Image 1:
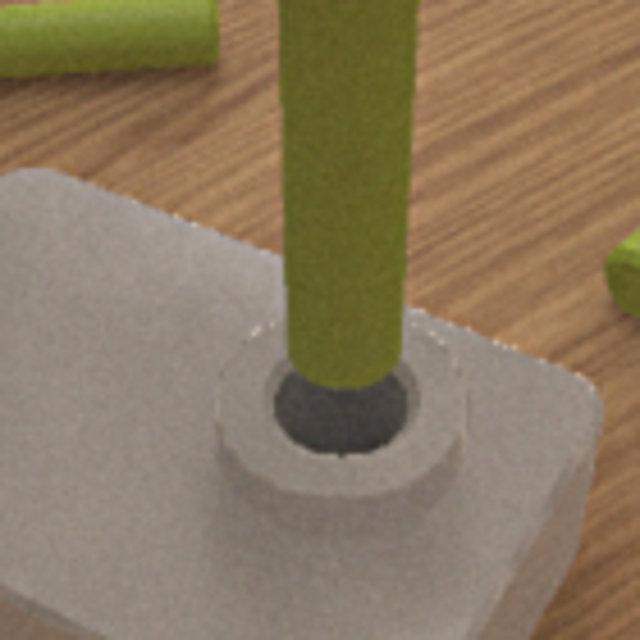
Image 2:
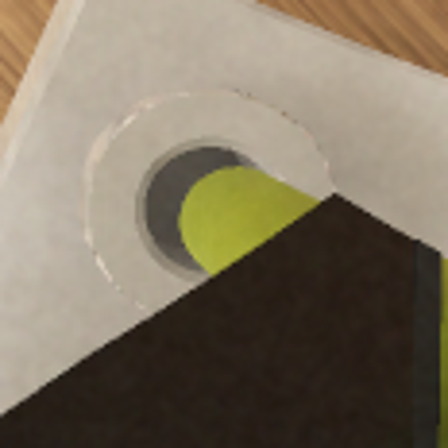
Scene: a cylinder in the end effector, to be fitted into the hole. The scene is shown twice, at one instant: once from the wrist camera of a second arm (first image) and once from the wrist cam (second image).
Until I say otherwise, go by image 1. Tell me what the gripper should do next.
It's lined up and straight, so guide it straight in.
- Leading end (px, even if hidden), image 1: (344,353)
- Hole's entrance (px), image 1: (341,397)
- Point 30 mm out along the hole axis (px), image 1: (341,198)
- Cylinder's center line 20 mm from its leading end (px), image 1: (345,217)
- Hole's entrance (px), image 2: (214,212)
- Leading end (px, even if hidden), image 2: (236,220)
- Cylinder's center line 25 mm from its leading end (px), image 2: (294,262)
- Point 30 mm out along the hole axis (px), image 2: (277,261)
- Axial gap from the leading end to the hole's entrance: 8.3 mm
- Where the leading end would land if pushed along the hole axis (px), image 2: (221,209)
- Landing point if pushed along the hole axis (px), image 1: (343,403)
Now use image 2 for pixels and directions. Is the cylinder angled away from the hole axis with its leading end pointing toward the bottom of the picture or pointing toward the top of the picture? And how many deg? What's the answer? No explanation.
0°
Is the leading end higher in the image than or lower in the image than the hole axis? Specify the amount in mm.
Higher, 0.4 mm
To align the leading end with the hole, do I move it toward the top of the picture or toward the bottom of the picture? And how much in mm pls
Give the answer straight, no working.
Down, 0.4 mm
